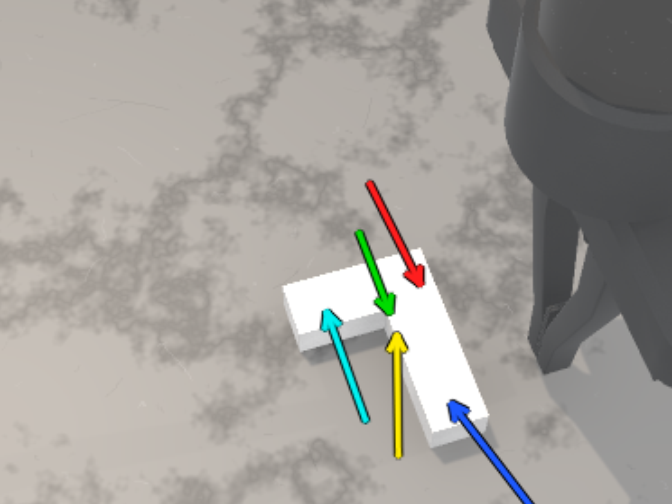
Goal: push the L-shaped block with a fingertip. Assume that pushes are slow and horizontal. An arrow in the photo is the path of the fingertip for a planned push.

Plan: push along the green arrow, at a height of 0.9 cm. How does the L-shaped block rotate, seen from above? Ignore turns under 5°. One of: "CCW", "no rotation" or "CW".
no rotation
